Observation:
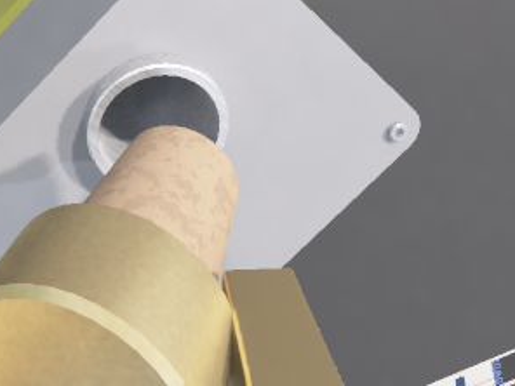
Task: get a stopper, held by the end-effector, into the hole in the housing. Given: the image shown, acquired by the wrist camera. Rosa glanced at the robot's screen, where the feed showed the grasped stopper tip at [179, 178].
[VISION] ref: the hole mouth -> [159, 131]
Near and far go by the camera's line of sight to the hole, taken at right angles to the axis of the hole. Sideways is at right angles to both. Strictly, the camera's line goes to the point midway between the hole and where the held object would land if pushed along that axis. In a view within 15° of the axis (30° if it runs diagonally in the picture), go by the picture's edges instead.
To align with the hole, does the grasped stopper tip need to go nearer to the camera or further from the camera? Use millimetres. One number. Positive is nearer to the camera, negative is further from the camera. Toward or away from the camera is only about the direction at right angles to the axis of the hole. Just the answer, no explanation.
1

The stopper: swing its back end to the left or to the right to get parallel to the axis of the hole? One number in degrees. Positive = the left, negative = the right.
-29
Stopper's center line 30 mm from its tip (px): [111, 317]
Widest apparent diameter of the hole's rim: 124 px
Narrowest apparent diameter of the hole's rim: 106 px
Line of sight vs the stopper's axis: 39 degrees
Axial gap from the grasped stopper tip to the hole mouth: 13 mm
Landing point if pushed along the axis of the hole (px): [160, 135]
